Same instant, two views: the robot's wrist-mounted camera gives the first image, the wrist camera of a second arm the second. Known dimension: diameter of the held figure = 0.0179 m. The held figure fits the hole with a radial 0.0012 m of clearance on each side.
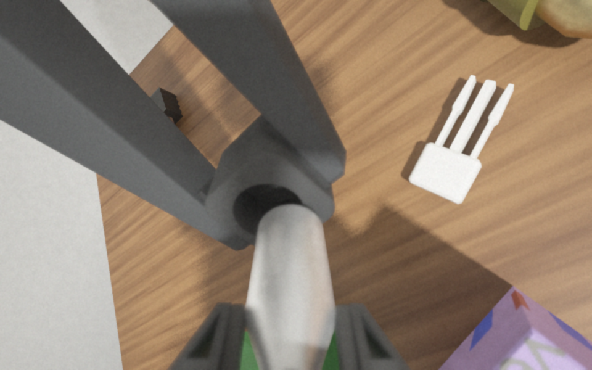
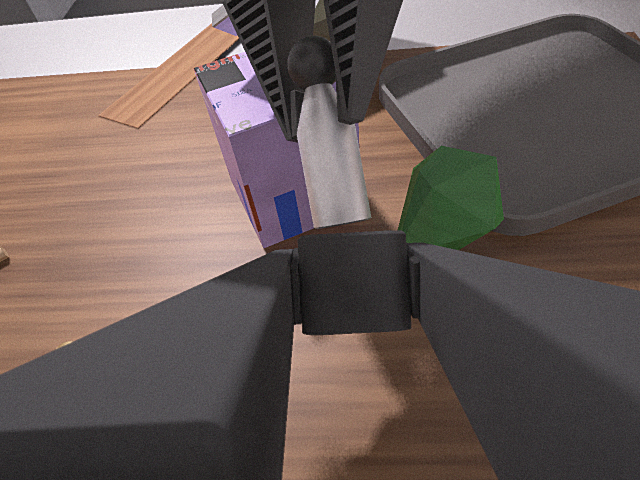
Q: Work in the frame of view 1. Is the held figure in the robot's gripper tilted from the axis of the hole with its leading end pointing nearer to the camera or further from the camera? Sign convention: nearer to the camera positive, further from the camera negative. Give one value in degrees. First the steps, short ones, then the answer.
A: If it were straight, the held figure would be seen about 45° from end-on
It's seen about 35° from end-on
Its tail end leans 45 - 35 = 10° nearer to the camera, so its leading end points further from the camera
Answer: -10

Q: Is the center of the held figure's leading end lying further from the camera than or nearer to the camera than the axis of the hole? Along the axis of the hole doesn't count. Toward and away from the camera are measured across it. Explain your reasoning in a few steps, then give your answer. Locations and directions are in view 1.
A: View 1: leading end at [290, 231], hole at [268, 212]
View 2: leading end at [342, 223], hole at [351, 235]
Let g be the gap along the axis, d the offset away from view 1's camera, and s the offset to the right in view 1
s ≈ 6.4 mm
In view 1 it looks 4.7 mm out along the axis: 0.67 g + 0.74 d - 0.04 s = 4.7
In view 2 it looks 3.8 mm out along the axis: 1.0 g - 0.05 d - 0.04 s = 3.8
Solving: g = 4.2 mm, d = 2.9 mm
Answer: further

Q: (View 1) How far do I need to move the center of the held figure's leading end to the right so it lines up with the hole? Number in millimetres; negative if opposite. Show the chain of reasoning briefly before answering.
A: Leading end at [290, 231], hole at [268, 212]
Gap along the axis ≈ 4.2 mm
Pushed straight in, it lands at [290, 221]
Its miss has a component of 22.4 px to the right
Scale that way ≈ 3.53 px/mm
Offset = 22.4 / 3.53 = 6.3 mm
Answer: -6.3
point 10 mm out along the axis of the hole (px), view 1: [266, 238]
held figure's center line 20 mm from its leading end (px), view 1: [290, 284]
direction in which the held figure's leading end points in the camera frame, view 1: [-0.01, -0.45, 0.89]
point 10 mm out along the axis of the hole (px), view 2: [349, 201]
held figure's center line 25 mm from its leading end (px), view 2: [328, 143]
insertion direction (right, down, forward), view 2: [0.05, 1.00, -0.06]
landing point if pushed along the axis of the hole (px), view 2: [343, 237]

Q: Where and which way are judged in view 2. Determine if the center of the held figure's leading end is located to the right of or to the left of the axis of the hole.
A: left

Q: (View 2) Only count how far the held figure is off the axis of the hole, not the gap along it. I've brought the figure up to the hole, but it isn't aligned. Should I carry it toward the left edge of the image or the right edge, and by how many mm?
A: The right edge, 2.5 mm
